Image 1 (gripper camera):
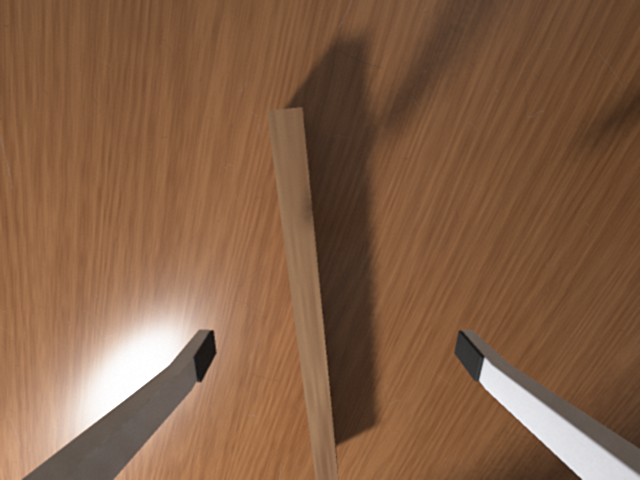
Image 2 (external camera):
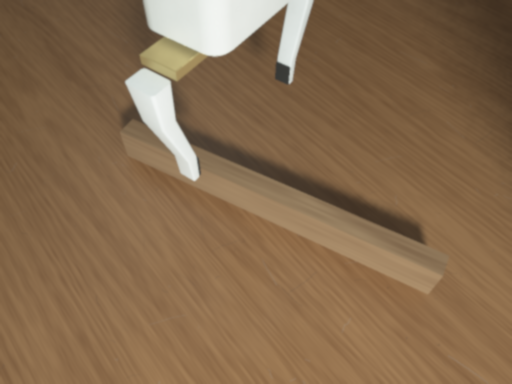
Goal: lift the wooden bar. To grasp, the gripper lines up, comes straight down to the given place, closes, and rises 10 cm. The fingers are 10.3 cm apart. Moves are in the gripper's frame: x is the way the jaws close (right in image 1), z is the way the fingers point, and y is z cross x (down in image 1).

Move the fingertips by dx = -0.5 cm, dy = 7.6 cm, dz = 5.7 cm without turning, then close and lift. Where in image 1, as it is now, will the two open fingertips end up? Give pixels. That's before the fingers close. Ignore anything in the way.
(248, 378) and (390, 377)

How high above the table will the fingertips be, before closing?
1.1 cm

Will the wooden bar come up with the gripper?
Yes

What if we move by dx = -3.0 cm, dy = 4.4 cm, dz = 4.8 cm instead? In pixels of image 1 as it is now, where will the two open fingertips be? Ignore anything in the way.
(203, 349) and (360, 349)

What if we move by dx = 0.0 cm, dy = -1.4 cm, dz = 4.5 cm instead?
(242, 268) and (419, 269)

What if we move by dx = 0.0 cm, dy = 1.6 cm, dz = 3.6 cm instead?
(242, 322) and (419, 323)

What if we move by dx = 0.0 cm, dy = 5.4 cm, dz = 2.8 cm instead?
(242, 387) and (416, 387)

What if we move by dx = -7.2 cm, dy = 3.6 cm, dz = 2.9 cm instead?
(112, 360) and (294, 360)
